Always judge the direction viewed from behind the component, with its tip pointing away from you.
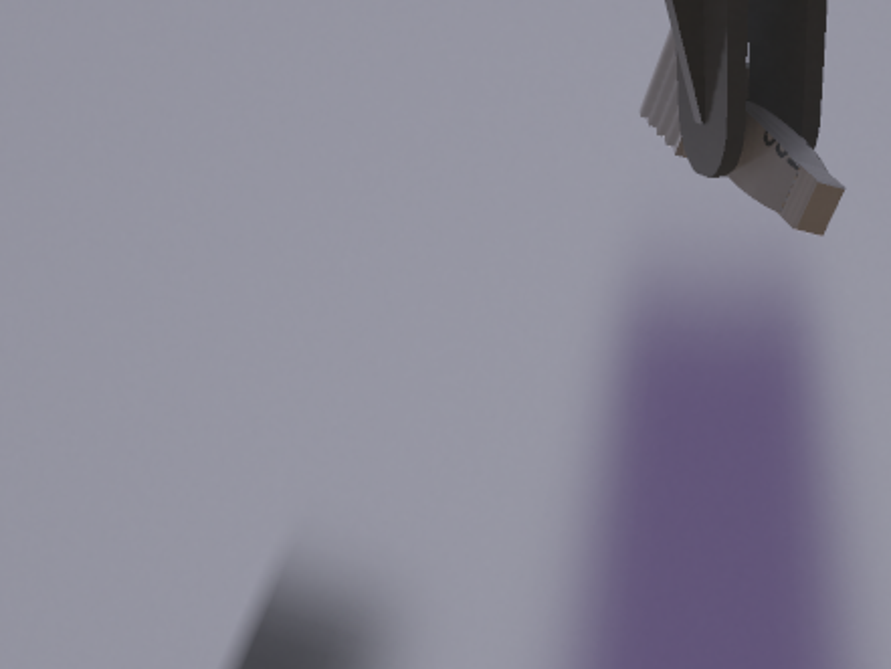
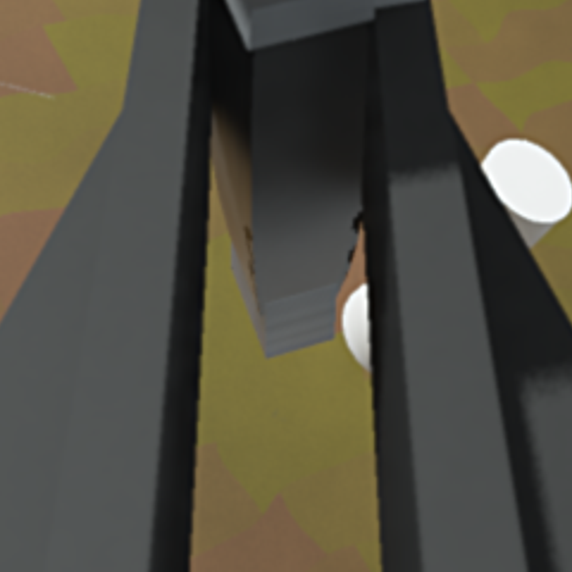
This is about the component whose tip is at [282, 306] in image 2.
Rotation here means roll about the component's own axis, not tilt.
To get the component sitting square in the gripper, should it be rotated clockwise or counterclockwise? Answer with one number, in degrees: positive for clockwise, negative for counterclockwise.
19
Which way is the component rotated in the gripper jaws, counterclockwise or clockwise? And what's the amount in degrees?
counterclockwise, 19°
